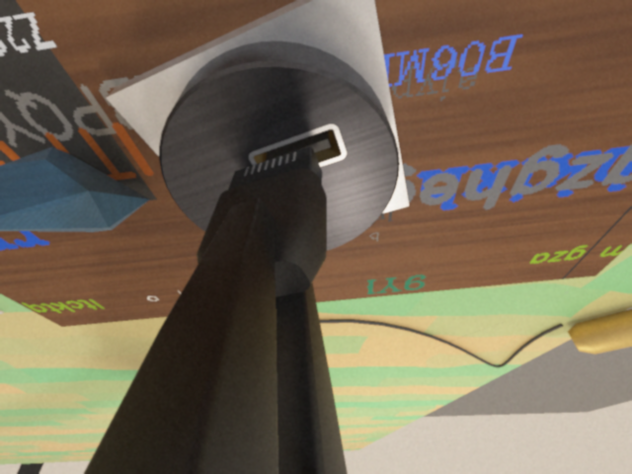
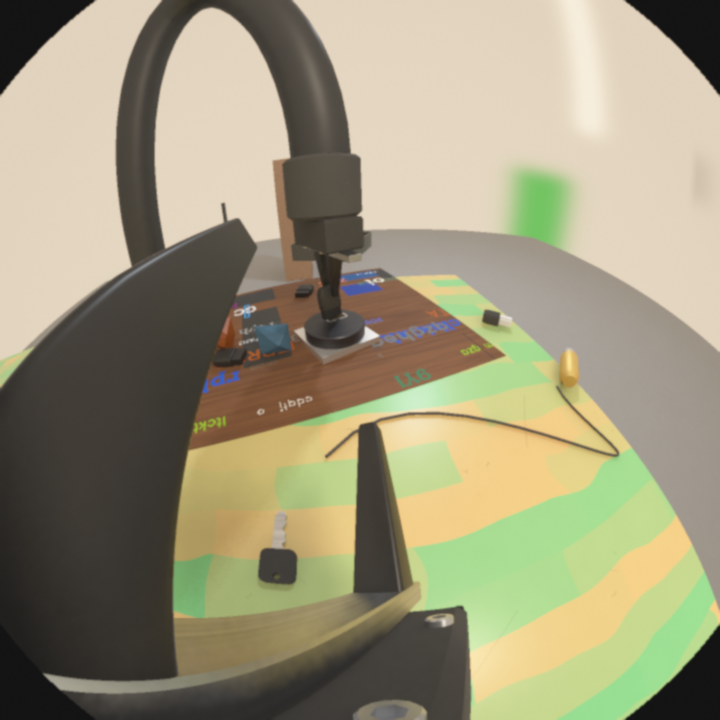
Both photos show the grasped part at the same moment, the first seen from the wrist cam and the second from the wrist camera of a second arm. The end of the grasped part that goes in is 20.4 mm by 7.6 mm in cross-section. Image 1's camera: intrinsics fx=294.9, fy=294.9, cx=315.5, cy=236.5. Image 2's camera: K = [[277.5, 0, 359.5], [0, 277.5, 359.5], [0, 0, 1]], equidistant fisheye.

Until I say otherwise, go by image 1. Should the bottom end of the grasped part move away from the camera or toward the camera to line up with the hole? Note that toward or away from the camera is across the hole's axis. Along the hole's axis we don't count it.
Toward
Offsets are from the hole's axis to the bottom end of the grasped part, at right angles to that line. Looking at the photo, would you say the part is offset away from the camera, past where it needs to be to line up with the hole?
Yes
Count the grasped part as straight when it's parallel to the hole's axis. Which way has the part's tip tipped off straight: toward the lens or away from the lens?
Away from the lens, by 2°.
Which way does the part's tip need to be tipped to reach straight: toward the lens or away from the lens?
Toward the lens, by 2°.
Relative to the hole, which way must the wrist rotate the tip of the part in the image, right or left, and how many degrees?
Left, 4 degrees
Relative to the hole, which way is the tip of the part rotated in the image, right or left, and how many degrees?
Right, 4 degrees
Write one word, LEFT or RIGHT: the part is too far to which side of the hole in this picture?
LEFT
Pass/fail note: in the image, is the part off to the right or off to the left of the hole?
Off to the left
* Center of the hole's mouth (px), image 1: [297, 155]
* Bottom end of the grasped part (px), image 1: [278, 171]
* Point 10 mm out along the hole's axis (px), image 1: [297, 181]
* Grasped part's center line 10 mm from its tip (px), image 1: [272, 197]
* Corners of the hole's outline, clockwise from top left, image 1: [252, 156], [333, 127], [342, 155], [266, 180]
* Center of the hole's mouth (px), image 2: [336, 317]
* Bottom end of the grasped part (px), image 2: [332, 316]
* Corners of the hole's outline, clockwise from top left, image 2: [326, 318], [342, 313], [346, 315], [329, 321]
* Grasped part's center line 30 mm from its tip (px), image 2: [327, 289]
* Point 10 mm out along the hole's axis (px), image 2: [335, 308]
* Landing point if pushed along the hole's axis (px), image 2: [332, 319]
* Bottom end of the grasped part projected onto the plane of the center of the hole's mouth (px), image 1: [278, 163]
